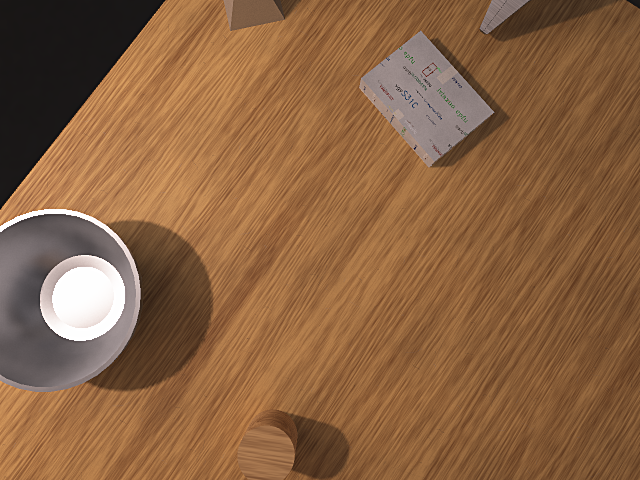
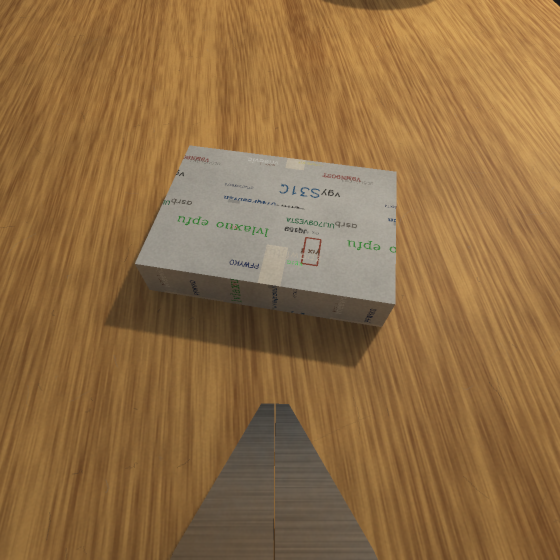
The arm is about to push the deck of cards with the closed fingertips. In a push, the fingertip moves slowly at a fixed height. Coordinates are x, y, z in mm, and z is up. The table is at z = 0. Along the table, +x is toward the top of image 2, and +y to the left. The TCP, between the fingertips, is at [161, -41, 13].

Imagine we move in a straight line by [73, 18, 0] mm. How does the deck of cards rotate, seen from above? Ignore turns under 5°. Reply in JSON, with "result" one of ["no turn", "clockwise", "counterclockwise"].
{"result": "clockwise"}

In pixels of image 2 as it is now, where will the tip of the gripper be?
[228, 215]

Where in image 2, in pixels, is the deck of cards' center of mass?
[277, 228]

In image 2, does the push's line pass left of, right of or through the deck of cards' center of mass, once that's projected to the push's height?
Left of it
